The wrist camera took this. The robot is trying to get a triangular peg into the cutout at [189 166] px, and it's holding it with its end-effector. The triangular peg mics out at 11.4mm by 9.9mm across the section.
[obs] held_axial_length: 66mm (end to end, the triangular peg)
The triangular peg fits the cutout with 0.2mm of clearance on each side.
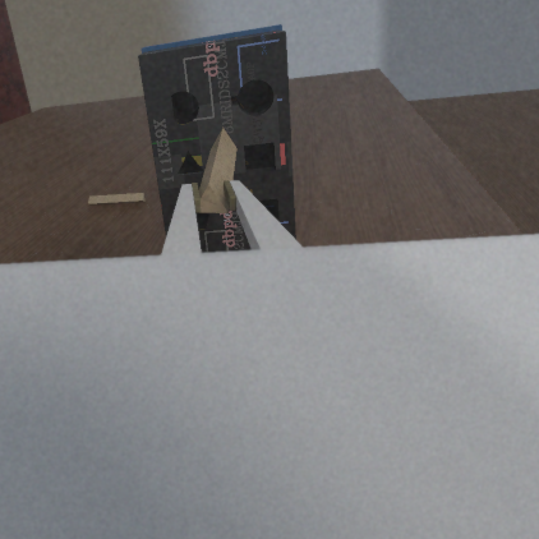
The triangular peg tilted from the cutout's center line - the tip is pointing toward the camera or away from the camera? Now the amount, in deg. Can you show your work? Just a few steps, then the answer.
Tip at [223, 141]
50 mm back along its center line: [214, 184]
If it were straight, that would be at [226, 177]
The difference has a component of 8.2 px away from the camera
At about 2.75 px/mm, that's 8.2 / 2.75 = 3.0 mm
Its rear end leans asin(3.0 / 50) = 3° that way, so its tip points toward the camera
Final answer: Toward, 3 deg
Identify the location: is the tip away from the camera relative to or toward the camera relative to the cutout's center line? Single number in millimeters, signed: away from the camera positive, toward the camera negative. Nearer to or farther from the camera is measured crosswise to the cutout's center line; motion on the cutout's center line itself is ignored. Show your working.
Tip at [223, 141], cutout at [189, 166]
Gap along the axis ≈ 6.3 mm
Pushed straight in, it lands at [223, 138]
Its miss has a component of 28.8 px toward the camera
Scale that way ≈ 2.1 px/mm
Offset = 28.8 / 2.1 = 13.7 mm
Final answer: -13.7
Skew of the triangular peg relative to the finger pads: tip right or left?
Right
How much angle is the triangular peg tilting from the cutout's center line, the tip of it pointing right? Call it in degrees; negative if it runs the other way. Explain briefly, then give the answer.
Tip at [223, 141]
50 mm back along its center line: [214, 184]
If it were straight, that would be at [226, 177]
The difference has a component of 12.3 px left
At about 2.95 px/mm, that's 12.3 / 2.95 = 4.2 mm
Its rear end leans asin(4.2 / 50) = 5° that way, so its tip points right
Final answer: 5
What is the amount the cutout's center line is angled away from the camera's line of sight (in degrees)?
17 deg
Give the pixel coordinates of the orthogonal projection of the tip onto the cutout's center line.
[189, 170]
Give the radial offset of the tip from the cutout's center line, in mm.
20.1 mm
